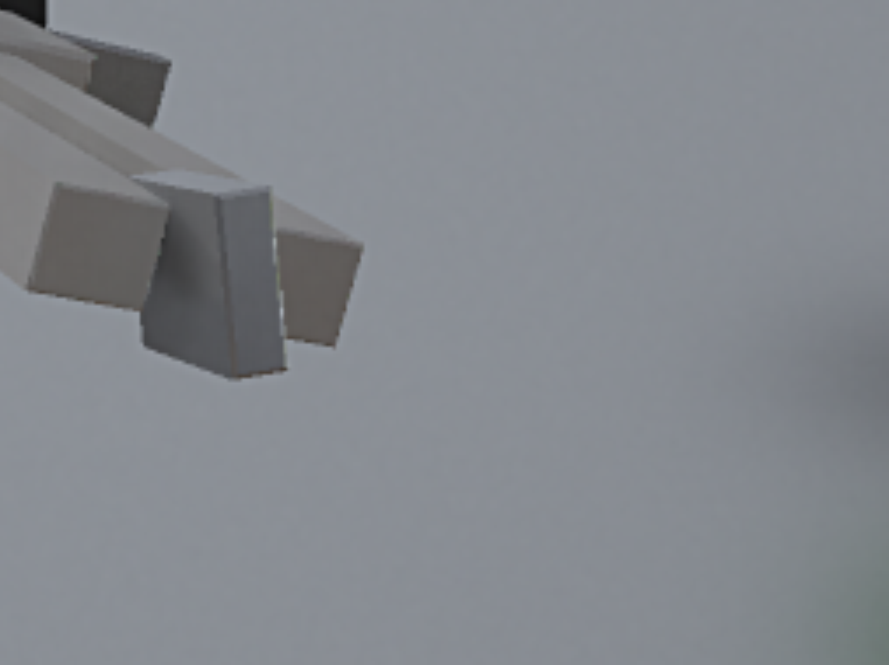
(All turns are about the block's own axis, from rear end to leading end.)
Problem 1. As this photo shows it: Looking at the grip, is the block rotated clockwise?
no

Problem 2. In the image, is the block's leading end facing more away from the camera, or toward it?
toward
